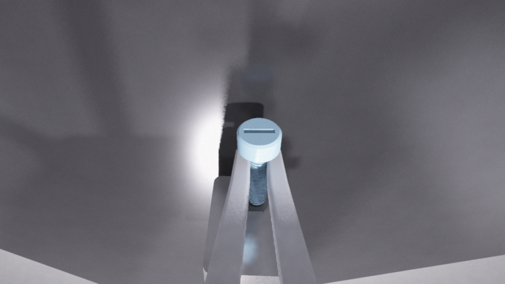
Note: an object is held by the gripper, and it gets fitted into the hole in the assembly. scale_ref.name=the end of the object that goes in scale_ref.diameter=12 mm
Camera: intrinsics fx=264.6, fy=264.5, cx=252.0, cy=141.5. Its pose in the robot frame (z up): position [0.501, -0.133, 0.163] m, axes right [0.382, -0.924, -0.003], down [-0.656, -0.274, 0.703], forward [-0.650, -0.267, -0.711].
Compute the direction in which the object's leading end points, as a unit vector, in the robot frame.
[-0.93, -0.38, 0.00]
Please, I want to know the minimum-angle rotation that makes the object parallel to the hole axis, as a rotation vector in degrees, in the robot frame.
[0, 0, -5]
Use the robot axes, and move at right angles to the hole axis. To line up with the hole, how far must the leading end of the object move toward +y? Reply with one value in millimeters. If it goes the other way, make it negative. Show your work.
Move to the right ≈ -1.0 mm, along [0.30, -0.94, 0.15]
Move further from the camera ≈ 0.0 mm, along [0.05, -0.15, -0.99]
y: -1.0 × -0.94 + 0.0 × -0.15 = 0.9 mm
Answer: 0.9
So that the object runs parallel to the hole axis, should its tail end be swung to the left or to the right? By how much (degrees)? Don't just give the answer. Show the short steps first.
Leading end at (257,197)
50 mm back along its center line: (258,144)
If it were straight, that would be at (266,144)
The difference has a component of 7.7 px to the left
At about 1.9 px/mm, that's 7.7 / 1.9 = 4.1 mm
Its tail end leans asin(4.1 / 50) = 5° that way, so its leading end points to the right
Answer: Right, 5°
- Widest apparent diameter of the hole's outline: 19 px
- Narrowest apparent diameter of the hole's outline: 16 px
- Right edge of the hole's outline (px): (264,200)
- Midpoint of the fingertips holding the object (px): (258,156)
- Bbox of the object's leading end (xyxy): [248, 190, 265, 205]
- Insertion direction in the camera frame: [-0.09, 0.71, 0.70]
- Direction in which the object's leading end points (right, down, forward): [-0.01, 0.71, 0.71]
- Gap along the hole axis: 1.6 mm
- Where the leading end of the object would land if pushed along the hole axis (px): (256,199)
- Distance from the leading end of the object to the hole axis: 1.0 mm
